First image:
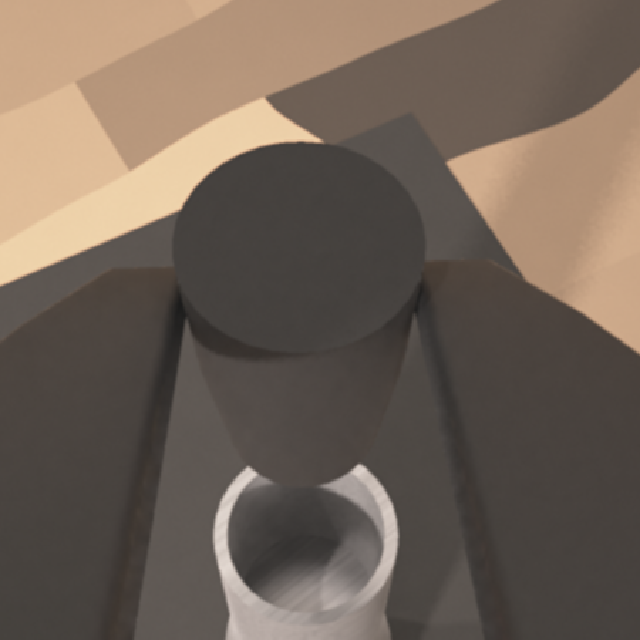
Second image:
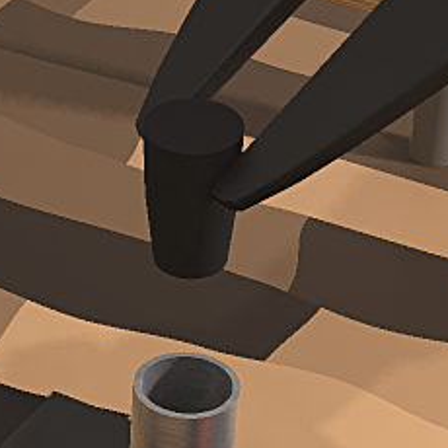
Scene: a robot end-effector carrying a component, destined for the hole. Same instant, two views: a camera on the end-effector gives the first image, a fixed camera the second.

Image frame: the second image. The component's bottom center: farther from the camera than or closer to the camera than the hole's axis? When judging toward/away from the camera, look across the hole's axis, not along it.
Closer
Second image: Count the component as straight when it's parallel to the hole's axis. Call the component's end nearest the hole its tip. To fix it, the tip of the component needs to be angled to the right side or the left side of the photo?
It needs to be angled to the left side.
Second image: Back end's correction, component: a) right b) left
a
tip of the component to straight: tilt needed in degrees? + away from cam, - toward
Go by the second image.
-2°
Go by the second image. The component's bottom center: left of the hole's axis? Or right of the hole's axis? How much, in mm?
Left, 1.0 mm
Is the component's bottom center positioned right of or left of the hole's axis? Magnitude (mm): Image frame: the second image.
Left, 1.0 mm
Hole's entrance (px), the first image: (305, 533)
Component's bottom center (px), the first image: (302, 416)
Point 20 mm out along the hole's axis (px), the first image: (304, 476)
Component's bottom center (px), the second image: (190, 256)
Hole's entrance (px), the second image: (186, 384)
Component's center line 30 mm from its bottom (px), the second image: (193, 132)
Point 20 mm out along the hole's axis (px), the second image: (191, 308)
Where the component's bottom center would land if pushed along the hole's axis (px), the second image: (182, 386)
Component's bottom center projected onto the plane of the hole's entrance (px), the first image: (305, 522)
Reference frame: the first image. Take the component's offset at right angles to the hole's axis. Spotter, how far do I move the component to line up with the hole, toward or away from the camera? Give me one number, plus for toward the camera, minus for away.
+1.3 mm
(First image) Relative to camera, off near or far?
Far
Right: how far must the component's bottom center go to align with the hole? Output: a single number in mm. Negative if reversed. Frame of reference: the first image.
0.1
